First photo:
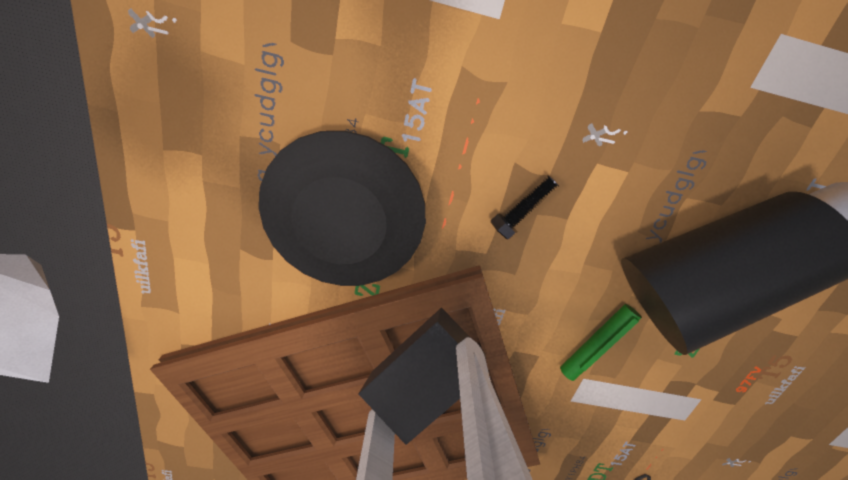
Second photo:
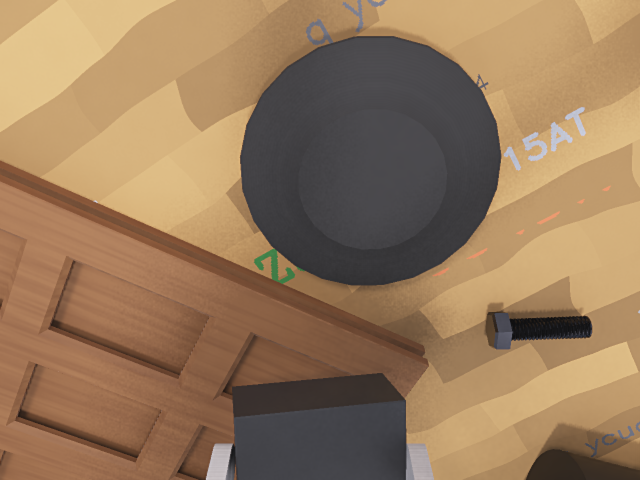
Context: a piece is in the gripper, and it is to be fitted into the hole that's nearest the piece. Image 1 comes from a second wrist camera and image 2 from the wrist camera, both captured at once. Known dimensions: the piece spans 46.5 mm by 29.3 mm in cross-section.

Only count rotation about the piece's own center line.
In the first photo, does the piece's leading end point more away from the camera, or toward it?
Away

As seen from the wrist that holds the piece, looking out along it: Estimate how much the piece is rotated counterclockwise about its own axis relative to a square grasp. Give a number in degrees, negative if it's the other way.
2
